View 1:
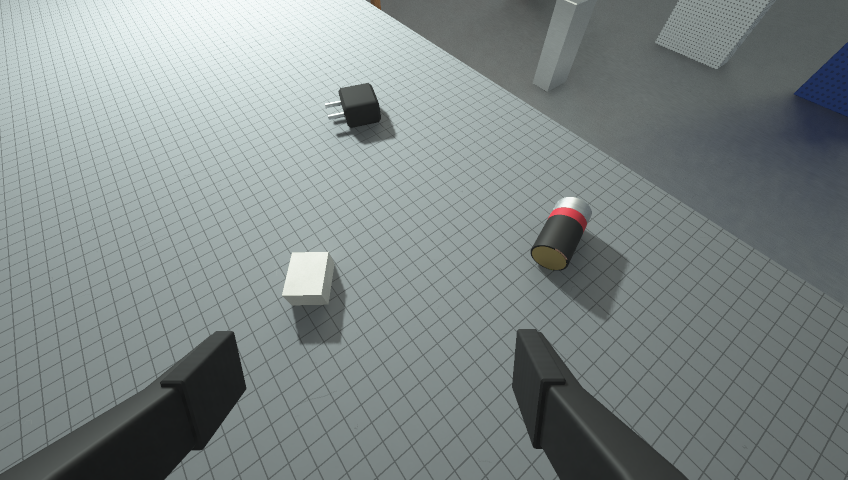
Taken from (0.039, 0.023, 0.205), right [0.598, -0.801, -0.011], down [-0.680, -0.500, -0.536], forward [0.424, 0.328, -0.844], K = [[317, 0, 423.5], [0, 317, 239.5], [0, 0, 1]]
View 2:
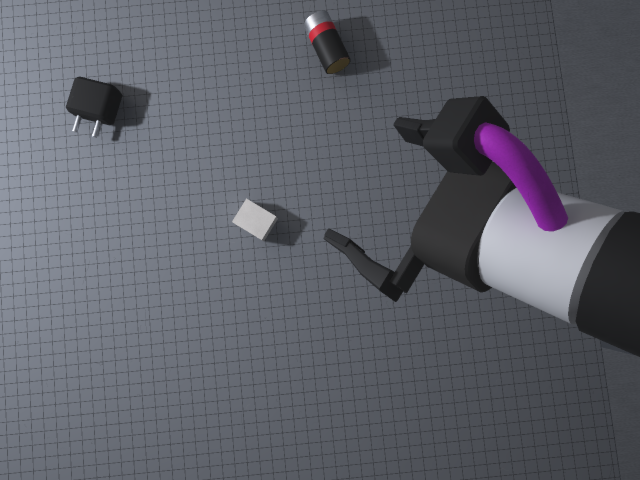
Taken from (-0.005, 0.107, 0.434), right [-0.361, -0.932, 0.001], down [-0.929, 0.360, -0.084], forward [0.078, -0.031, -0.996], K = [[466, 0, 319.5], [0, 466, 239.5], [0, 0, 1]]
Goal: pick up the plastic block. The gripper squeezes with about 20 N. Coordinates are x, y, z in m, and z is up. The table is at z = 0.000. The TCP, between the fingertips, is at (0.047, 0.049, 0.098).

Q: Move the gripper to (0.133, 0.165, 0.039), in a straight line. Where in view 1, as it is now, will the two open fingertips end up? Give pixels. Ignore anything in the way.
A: (283, 176) and (406, 174)

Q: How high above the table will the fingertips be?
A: 0.039 m

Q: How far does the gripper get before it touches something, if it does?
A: All the way

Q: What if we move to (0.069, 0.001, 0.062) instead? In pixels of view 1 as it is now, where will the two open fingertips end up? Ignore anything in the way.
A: (405, 410) and (629, 409)

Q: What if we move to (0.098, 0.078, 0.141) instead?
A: (253, 131) and (542, 128)

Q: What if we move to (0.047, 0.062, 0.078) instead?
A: (245, 350) and (471, 348)

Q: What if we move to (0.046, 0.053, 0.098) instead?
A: (231, 355) and (501, 353)
